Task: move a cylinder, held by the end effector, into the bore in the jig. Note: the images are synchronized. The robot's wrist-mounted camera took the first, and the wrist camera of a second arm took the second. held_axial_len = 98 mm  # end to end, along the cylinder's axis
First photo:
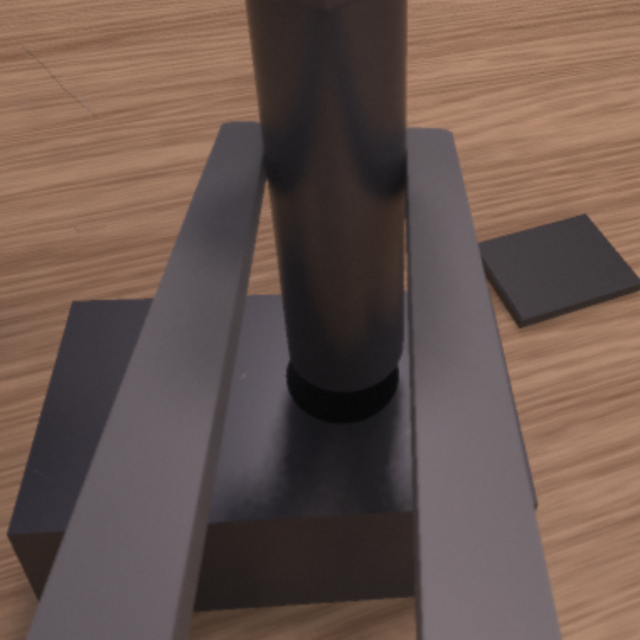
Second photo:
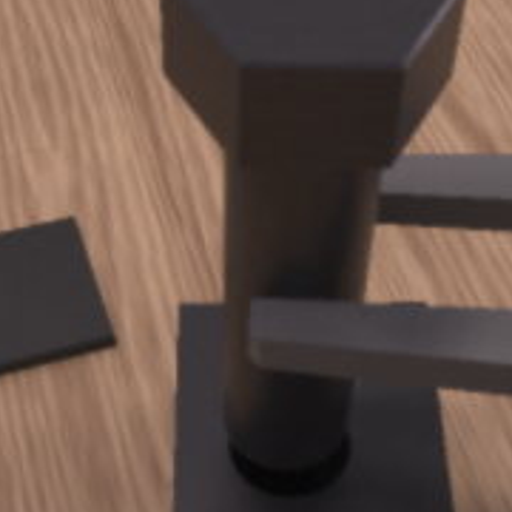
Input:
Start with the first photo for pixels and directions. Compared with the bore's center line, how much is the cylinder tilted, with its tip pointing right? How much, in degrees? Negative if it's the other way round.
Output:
2.9
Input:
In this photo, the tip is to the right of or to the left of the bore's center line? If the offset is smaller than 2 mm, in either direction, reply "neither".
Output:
neither
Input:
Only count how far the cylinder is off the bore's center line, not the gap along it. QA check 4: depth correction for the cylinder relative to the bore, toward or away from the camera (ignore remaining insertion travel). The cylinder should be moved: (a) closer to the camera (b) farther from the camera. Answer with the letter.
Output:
a
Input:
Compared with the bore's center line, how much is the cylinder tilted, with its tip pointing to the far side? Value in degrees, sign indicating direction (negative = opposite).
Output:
-0.1
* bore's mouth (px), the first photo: x=342, y=373
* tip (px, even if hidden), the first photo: x=346, y=346
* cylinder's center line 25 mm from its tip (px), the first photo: x=341, y=252
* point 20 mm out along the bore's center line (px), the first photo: x=344, y=304
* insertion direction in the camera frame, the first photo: [-0.05, 0.79, 0.61]
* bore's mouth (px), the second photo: x=289, y=443
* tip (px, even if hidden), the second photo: x=286, y=418
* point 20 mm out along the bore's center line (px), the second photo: x=294, y=376
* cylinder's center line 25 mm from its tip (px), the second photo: x=291, y=334
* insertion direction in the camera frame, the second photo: [-0.07, 0.67, 0.74]
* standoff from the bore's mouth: 7.1 mm
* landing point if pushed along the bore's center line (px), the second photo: x=284, y=441
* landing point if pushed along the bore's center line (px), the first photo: x=345, y=369
